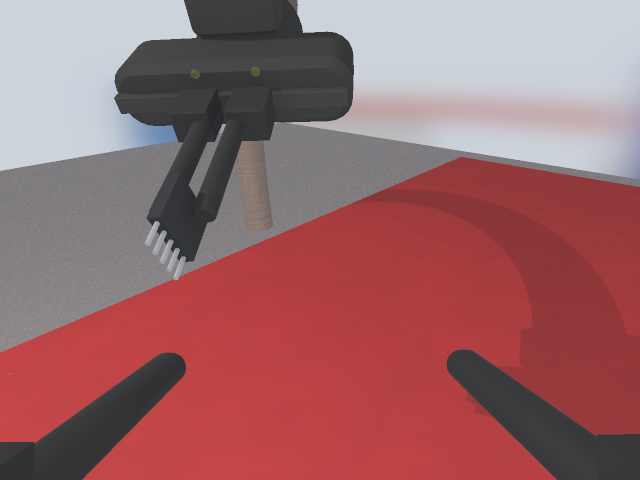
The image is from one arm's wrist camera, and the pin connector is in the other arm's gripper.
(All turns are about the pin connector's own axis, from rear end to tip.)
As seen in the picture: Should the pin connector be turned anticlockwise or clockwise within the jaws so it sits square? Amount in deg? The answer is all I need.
Clockwise, 11.2°

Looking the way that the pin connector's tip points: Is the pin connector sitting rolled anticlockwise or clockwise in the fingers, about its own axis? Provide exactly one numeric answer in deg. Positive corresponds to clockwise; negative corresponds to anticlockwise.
+11.2

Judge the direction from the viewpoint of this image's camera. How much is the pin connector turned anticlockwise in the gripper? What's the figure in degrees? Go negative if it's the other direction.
+11.2

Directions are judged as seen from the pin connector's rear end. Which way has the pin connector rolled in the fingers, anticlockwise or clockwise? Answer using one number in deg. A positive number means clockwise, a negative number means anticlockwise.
+11.2
